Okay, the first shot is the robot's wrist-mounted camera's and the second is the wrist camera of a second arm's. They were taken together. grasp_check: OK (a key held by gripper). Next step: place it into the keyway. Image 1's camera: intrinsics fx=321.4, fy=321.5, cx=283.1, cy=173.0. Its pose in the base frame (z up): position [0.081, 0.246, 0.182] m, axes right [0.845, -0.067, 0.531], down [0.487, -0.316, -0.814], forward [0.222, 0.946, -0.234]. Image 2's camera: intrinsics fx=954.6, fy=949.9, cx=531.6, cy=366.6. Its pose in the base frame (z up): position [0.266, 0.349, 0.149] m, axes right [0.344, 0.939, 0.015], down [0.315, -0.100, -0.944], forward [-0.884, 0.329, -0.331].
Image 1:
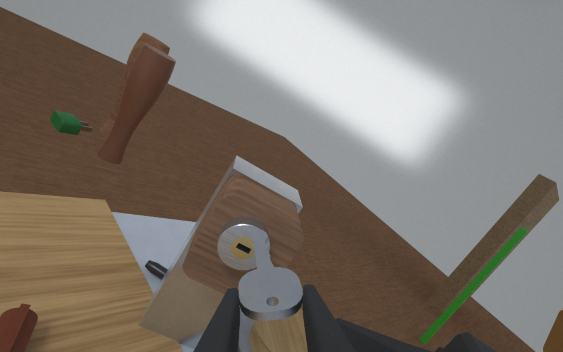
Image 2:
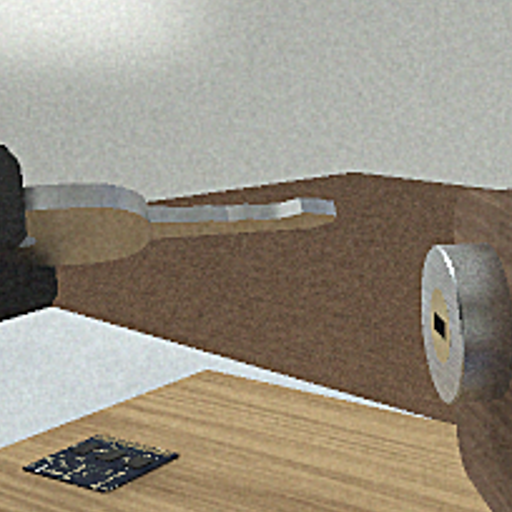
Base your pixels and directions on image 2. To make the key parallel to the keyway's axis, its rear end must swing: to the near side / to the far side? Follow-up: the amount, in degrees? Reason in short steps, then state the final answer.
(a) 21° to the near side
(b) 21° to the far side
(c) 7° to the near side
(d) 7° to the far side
If it were straight, the key would be seen about 82° from end-on
It's seen about 75° from end-on
Its rear end leans 82 - 75 = 7° to the near side, so its tip points to the far side
=> d

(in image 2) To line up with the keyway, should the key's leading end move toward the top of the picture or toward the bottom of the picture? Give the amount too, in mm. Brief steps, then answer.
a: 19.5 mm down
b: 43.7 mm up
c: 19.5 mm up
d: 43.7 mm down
Tip at (333, 211), keyway at (439, 325)
Gap along the axis ≈ 16.1 mm
Pushed straight in, it lands at (434, 206)
Its miss has a component of 119.2 px toward the top of the picture
Scale that way ≈ 6.12 px/mm
Offset = 119.2 / 6.12 = 19.5 mm
=> a

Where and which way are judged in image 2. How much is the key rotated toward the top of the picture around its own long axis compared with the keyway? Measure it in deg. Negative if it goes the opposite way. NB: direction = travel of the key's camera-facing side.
33

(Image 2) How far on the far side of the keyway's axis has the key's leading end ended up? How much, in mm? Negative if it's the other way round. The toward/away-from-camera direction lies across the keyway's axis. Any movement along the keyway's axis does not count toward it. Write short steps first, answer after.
Image 2: tip at (333, 211), keyway at (439, 325)
Image 1: tip at (259, 232), keyway at (243, 248)
Let g be the gap along the axis, d the offset away from image 2's camera, and s the offset downward in image 2
s ≈ -19.5 mm
In image 2 it looks 14.7 mm out along the axis: 0.97 g + 0.24 d + 0.02 s = 14.7
In image 1 it looks 6.3 mm across the axis (right is positive): -0.98 d - 0.2 s = 6.3
Solving: g = 16.2 mm, d = -2.4 mm
=> -2.4
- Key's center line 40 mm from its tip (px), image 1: (271, 297)
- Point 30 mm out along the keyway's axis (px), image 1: (239, 287)
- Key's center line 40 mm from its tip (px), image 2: (47, 228)
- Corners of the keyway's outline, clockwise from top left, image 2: (434, 310), (445, 322), (446, 341), (434, 328)
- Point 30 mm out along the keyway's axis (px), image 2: (252, 342)
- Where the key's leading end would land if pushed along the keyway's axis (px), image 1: (259, 215)

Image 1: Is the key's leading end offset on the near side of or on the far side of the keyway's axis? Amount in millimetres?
Near side, 18.3 mm

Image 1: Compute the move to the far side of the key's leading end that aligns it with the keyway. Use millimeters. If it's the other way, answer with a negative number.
18.3

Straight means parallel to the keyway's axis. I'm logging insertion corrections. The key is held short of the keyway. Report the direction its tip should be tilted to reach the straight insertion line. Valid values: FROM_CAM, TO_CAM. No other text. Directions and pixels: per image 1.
FROM_CAM
